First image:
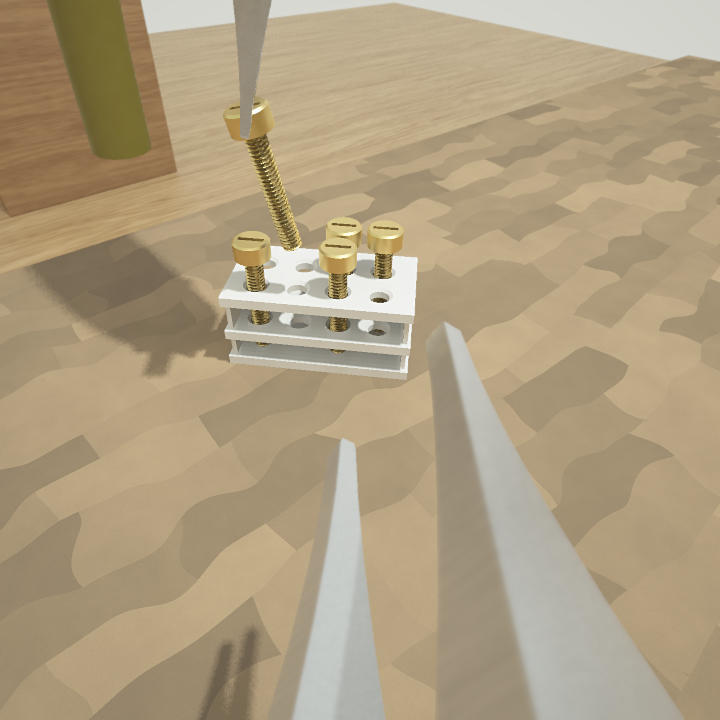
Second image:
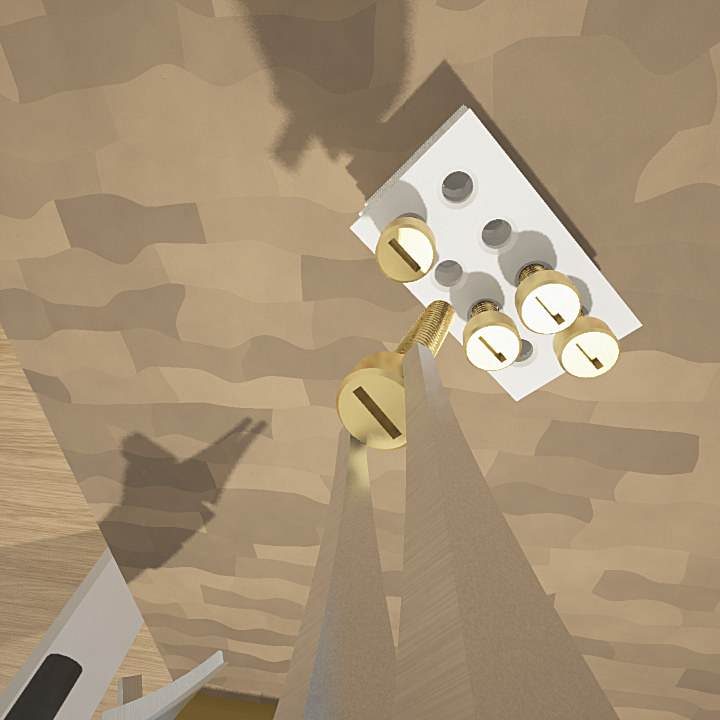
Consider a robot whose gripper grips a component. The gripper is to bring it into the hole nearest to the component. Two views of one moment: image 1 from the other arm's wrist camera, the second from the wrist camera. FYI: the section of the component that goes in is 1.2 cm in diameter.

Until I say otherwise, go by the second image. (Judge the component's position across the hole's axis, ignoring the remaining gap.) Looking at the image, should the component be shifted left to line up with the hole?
No

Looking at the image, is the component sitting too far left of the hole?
Yes

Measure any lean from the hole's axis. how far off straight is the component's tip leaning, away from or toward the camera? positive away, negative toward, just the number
+7.5°

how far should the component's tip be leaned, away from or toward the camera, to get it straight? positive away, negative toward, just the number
-7.5°

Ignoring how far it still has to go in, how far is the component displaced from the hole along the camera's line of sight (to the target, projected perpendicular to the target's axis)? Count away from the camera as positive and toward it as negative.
+3.5 mm

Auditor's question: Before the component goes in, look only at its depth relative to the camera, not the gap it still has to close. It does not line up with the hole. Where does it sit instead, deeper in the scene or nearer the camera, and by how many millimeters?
Deeper in the scene, 3.5 mm

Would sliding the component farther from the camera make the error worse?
Yes

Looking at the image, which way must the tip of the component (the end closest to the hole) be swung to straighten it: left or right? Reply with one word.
left
